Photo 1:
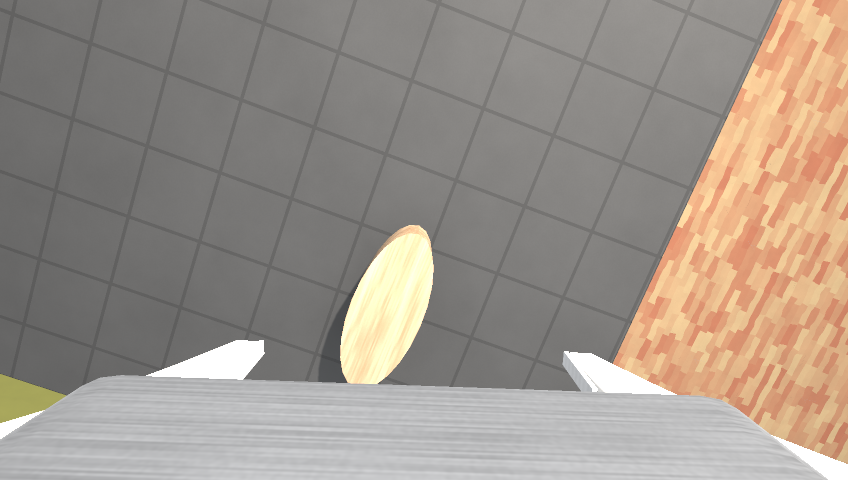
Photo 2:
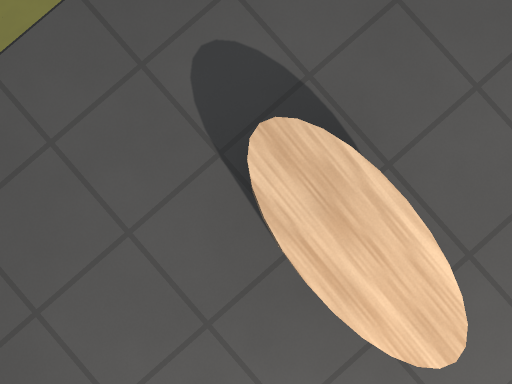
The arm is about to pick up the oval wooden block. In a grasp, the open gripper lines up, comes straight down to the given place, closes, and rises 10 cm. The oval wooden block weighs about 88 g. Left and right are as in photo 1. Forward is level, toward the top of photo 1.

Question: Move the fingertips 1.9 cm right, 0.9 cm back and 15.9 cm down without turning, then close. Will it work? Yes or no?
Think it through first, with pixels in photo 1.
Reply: Open fingertips: (379, 262) and (516, 267)
Their height above the table: 2.1 cm
Way in: a finger hits the oval wooden block at (375, 265).
Answer: No
